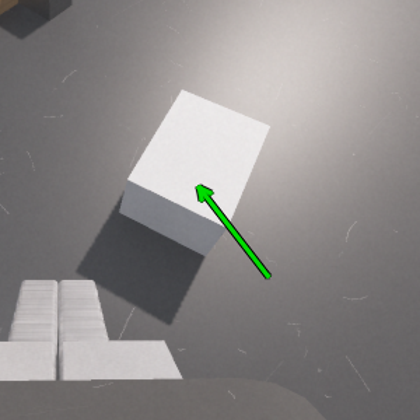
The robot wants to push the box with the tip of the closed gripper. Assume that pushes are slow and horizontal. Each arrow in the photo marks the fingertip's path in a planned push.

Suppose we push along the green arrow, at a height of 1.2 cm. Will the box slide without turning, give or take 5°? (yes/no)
no
